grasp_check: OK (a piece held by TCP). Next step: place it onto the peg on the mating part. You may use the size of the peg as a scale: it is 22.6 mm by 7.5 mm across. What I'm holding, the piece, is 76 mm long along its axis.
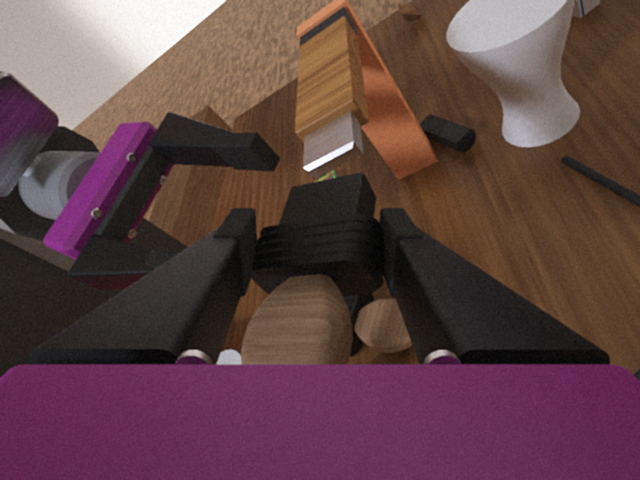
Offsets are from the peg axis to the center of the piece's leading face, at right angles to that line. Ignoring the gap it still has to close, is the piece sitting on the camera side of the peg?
No
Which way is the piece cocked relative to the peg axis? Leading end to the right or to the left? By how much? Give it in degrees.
right, 12°
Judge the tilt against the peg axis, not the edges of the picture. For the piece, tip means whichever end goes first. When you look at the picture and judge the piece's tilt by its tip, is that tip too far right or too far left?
The tip is too far right.
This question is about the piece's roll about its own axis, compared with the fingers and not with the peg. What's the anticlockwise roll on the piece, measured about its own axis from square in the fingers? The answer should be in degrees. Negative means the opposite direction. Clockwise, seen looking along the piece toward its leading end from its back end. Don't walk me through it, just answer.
+26
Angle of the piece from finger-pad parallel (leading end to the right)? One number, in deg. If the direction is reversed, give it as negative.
+12
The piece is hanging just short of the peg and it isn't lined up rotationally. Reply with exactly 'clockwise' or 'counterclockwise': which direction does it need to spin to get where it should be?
counterclockwise
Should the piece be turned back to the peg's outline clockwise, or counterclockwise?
counterclockwise
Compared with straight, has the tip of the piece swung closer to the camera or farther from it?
closer
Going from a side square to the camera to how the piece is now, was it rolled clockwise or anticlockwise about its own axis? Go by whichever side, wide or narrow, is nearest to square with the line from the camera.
anticlockwise
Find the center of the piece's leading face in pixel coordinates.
(333, 192)
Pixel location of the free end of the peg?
(333, 163)
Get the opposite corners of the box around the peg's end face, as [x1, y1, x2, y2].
[308, 148, 358, 178]
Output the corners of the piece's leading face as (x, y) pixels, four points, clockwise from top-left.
(290, 186), (363, 171), (377, 198), (307, 210)
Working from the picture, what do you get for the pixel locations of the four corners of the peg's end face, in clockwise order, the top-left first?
(308, 170), (352, 148), (358, 156), (315, 178)
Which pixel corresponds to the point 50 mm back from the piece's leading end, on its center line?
(302, 318)
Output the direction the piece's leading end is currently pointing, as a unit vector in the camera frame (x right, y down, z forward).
[0.20, -0.78, 0.59]
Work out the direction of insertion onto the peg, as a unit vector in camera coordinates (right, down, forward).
[0.00, -0.77, 0.64]
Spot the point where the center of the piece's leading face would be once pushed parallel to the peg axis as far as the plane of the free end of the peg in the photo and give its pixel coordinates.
(332, 165)
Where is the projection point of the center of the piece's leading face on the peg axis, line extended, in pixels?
(334, 190)
